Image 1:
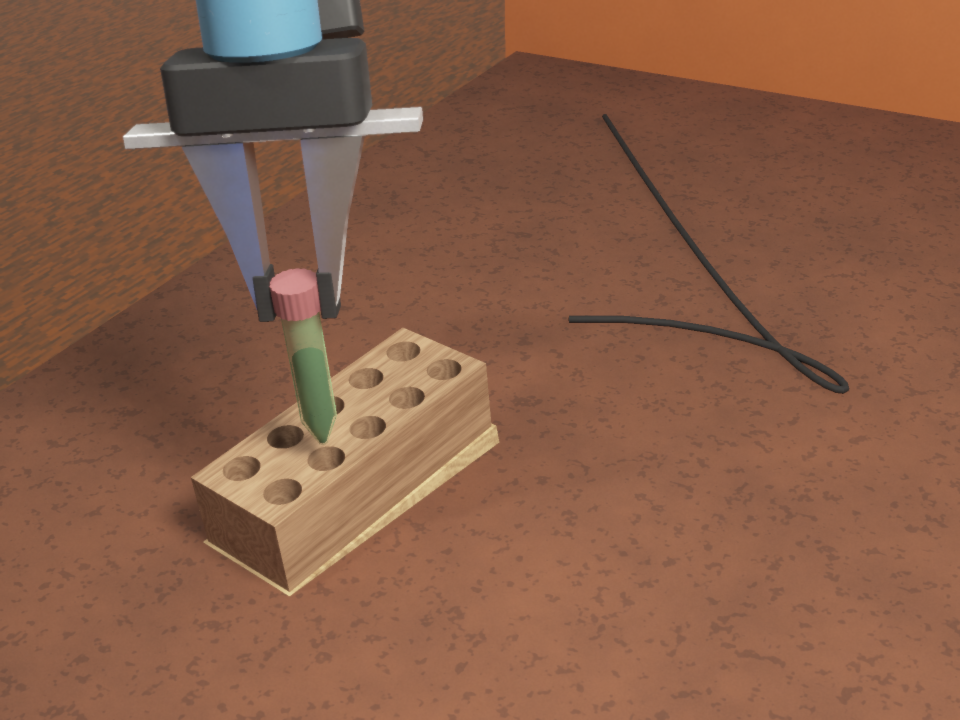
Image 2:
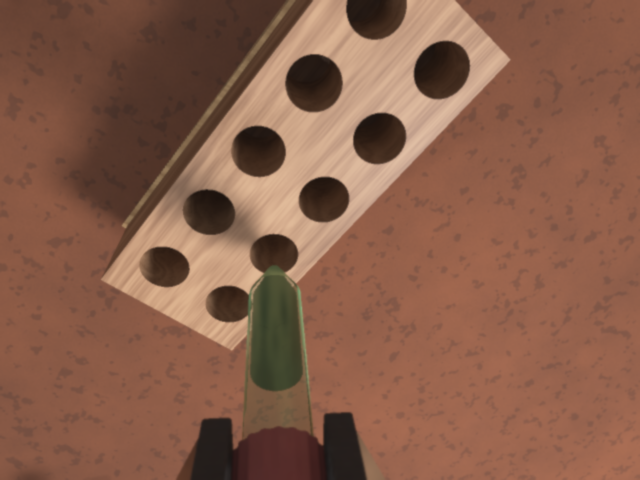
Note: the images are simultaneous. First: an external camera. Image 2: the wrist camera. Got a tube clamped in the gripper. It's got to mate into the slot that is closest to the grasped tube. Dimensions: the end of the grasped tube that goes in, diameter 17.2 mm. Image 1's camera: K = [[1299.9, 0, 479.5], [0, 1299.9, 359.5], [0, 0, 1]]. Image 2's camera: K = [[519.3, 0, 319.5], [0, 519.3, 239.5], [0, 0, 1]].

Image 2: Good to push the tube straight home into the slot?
Yes. It's lined up and straight, so slide it straight in.

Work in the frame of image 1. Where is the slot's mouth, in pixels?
(326, 458)

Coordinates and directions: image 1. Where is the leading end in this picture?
(323, 442)

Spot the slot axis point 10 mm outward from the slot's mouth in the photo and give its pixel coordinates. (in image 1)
(323, 442)

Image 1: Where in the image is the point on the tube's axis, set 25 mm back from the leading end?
(315, 401)

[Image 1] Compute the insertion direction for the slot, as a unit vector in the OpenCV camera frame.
[0.07, 0.81, 0.59]

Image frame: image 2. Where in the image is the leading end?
(274, 270)

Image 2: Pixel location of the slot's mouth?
(274, 254)

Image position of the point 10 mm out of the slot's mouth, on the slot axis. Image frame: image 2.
(274, 269)

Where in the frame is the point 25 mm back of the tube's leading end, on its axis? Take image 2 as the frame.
(275, 314)

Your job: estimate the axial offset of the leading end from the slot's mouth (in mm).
10

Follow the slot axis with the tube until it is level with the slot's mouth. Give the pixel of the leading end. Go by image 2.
(274, 255)

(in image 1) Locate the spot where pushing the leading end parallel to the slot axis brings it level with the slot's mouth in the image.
(326, 458)

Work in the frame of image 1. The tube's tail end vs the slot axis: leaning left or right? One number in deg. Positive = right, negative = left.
+0.3
